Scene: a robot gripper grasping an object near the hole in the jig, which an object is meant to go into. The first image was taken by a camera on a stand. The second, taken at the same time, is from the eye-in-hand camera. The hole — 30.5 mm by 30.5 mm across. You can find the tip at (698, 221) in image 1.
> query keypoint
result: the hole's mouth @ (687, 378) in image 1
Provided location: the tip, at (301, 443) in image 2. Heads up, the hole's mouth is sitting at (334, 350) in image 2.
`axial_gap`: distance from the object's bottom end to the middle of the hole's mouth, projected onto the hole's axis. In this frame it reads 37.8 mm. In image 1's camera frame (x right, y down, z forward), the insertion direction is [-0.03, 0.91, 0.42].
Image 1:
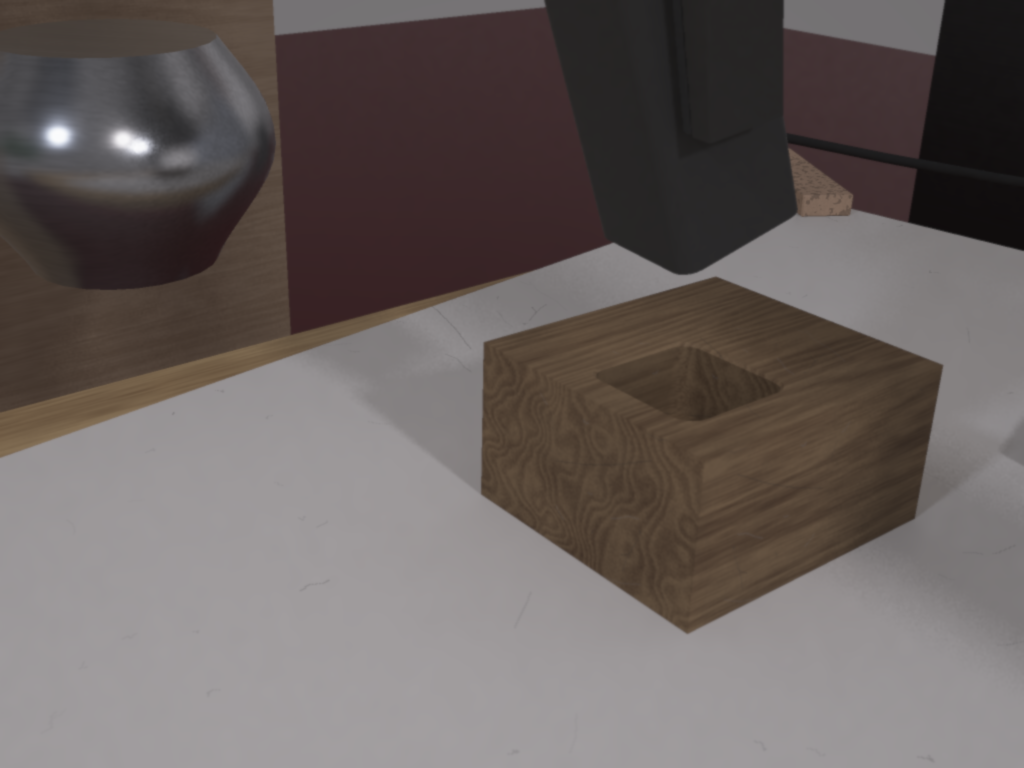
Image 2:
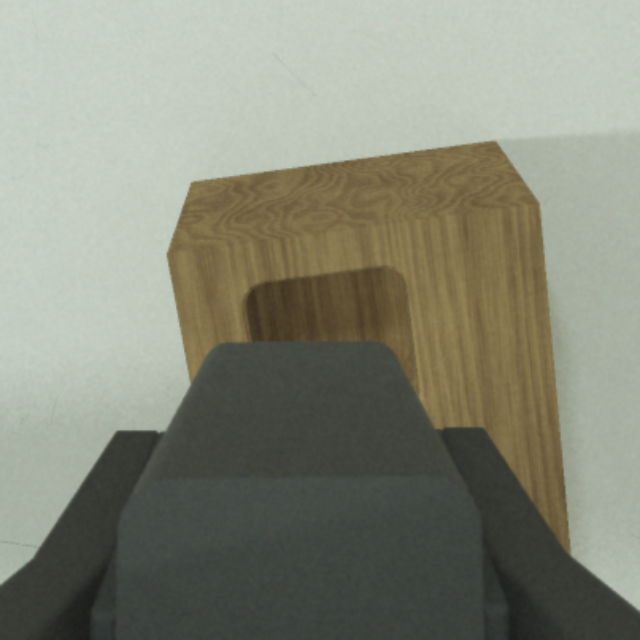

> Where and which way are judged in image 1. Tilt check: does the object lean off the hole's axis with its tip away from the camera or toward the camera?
away
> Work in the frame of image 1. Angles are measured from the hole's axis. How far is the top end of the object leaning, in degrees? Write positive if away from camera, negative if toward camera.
-13°
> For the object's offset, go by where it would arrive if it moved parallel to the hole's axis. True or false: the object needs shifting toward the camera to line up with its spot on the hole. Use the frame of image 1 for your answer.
False
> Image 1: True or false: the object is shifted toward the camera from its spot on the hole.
True
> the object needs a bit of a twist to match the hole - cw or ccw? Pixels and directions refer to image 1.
ccw
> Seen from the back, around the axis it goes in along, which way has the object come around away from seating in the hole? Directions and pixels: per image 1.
Clockwise
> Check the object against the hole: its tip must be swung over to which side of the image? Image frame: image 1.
Left
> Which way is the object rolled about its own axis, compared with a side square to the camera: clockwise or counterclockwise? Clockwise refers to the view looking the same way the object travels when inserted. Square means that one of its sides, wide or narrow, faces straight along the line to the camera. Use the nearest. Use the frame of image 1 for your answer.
counterclockwise
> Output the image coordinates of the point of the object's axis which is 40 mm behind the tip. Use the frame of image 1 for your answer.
(658, 28)
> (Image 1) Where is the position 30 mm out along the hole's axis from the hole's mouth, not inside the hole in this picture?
(700, 246)
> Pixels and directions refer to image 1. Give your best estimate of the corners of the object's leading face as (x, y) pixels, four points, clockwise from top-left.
(596, 234), (709, 171), (806, 209), (686, 279)
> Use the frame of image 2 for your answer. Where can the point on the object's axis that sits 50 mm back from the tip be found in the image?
(300, 591)
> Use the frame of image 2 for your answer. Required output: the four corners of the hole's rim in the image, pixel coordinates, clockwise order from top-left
(242, 288), (404, 265), (422, 411), (266, 432)
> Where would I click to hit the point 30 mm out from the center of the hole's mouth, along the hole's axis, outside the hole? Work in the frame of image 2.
(340, 448)
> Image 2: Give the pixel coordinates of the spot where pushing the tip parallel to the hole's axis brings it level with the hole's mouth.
(300, 321)
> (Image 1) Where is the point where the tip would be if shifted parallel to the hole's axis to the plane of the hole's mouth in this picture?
(682, 395)
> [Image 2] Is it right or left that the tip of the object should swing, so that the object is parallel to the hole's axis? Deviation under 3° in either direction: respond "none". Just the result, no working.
none
